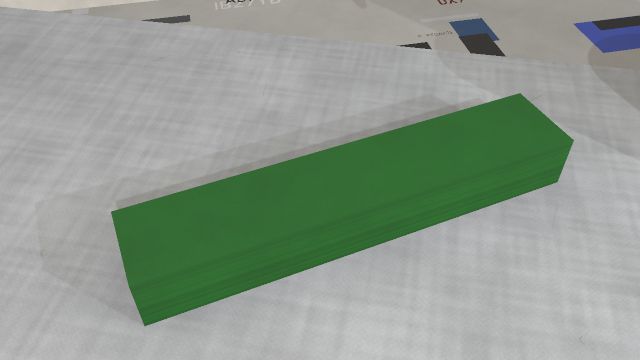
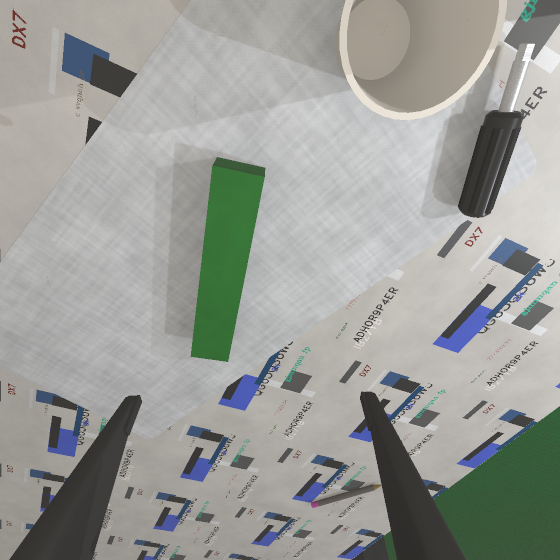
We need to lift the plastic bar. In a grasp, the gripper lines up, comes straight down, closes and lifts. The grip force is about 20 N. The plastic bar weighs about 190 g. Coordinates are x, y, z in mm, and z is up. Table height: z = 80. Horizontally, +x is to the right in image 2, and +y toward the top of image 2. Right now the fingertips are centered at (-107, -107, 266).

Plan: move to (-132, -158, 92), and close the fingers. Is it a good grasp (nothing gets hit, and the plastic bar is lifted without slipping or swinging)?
Yes
